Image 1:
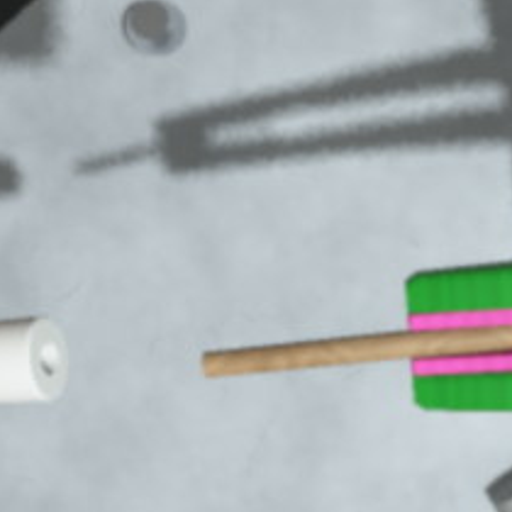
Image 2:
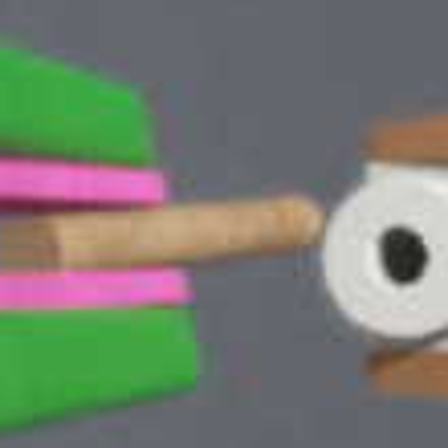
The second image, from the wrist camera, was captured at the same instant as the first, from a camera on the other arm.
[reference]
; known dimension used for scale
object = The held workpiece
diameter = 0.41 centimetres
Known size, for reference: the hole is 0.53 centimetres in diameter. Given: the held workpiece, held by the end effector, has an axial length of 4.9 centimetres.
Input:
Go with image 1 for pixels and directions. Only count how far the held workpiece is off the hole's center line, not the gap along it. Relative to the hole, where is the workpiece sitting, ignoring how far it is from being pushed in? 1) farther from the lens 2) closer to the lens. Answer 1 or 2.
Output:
1
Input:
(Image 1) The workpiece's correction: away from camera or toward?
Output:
Toward the camera.
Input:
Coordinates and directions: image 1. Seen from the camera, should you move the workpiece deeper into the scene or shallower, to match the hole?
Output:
Shallower
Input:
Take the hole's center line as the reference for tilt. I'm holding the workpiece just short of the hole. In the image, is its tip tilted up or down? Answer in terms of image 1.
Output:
Down
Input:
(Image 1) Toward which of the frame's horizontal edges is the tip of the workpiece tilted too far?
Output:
Toward the bottom edge
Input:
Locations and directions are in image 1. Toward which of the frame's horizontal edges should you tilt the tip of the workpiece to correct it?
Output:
Toward the top edge
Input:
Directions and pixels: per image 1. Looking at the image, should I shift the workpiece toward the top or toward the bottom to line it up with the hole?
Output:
Shift it toward the top of the image.
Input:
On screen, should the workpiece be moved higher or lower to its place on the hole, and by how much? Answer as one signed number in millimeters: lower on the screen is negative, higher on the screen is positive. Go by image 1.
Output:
+3 mm
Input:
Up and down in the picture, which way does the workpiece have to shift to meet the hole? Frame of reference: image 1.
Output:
Up
